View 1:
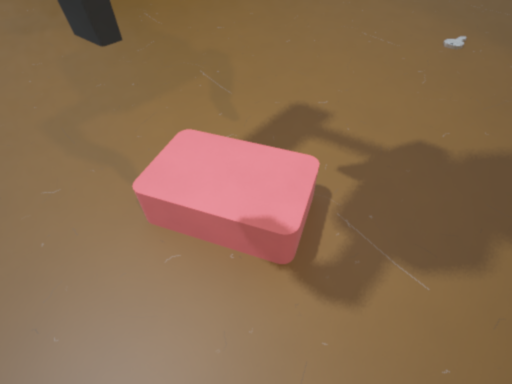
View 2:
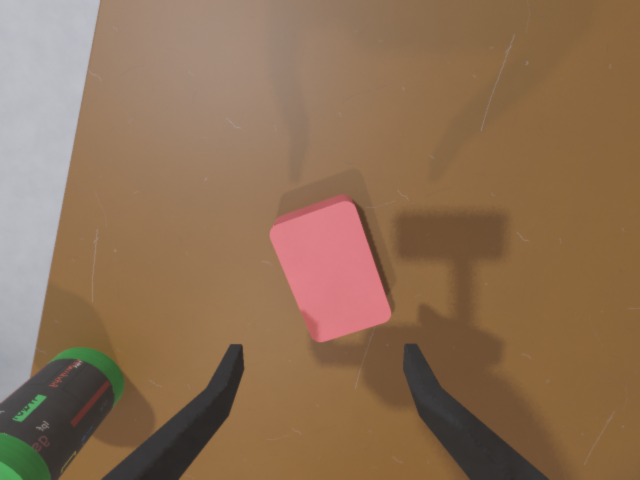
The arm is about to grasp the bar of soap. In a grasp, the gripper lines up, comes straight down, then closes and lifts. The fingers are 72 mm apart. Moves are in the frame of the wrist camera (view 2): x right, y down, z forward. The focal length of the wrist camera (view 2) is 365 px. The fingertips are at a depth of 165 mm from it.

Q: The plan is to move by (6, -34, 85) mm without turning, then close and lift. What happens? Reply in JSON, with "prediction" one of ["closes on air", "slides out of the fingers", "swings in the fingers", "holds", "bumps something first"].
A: {"prediction": "holds"}

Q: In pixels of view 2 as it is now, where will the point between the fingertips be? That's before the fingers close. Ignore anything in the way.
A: (331, 267)

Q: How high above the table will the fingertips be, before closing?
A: 19 mm

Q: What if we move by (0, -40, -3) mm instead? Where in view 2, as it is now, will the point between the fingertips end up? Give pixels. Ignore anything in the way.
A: (323, 269)

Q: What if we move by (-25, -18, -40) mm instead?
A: (251, 341)

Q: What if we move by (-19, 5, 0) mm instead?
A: (281, 367)

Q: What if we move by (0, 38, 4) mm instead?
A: (323, 436)
